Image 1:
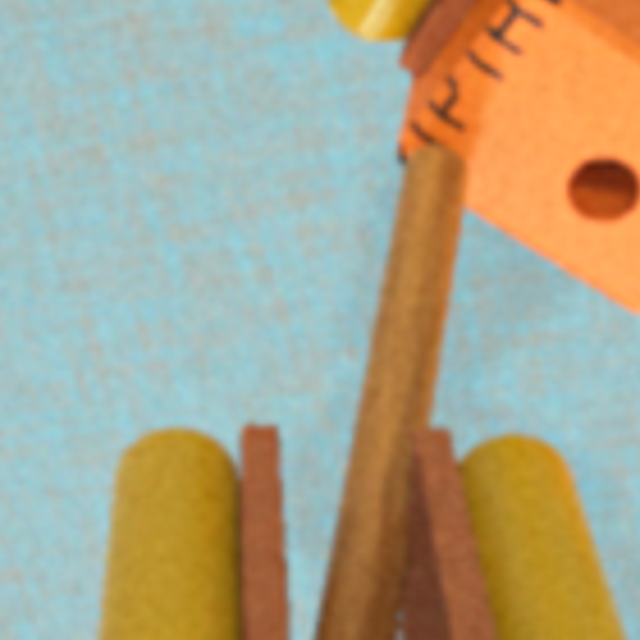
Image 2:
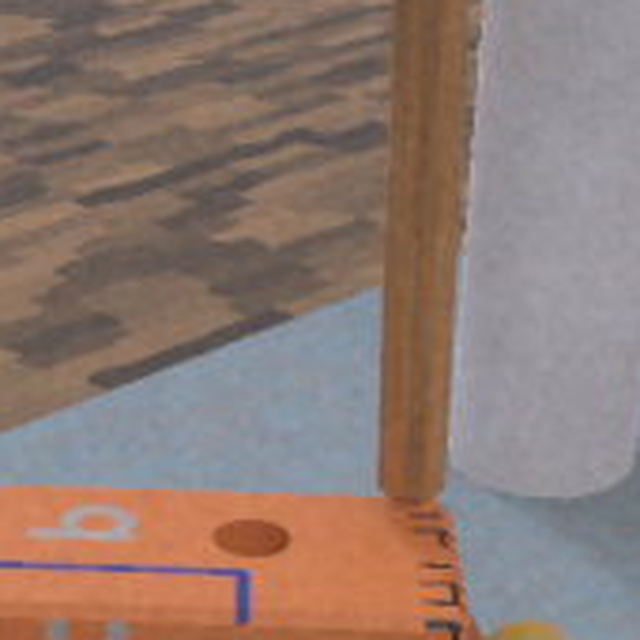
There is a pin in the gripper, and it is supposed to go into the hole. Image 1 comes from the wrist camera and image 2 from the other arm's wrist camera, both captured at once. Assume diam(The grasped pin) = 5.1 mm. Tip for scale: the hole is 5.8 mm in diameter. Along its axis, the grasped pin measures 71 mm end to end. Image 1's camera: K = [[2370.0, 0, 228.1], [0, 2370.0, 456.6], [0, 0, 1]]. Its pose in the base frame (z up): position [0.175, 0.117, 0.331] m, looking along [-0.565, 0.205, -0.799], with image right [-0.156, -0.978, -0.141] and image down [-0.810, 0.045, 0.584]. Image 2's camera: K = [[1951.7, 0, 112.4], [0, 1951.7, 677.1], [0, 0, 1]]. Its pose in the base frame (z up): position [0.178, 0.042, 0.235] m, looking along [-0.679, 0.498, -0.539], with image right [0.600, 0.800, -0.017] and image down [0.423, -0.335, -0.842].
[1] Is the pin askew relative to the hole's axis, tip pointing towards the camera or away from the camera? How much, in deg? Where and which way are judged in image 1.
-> 5 degrees towards

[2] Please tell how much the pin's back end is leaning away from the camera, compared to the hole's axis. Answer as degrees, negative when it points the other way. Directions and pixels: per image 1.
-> 5

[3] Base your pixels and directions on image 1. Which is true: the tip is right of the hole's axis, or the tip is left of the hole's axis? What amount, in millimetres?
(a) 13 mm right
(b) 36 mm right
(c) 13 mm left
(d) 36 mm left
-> c
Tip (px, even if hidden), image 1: (437, 167)
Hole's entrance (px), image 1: (603, 189)
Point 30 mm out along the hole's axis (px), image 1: (590, 401)
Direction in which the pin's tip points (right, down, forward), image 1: [0.16, -0.64, 0.75]
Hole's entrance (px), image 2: (251, 538)
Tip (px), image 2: (410, 494)
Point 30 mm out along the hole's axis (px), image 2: (272, 133)
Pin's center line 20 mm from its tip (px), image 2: (421, 231)
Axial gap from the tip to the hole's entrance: 1 mm
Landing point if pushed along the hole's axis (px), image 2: (409, 508)
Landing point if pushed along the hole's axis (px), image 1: (438, 160)

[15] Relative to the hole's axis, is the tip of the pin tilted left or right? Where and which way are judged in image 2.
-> Right

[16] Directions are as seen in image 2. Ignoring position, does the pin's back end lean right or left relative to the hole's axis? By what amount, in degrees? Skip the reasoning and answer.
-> 3 degrees left
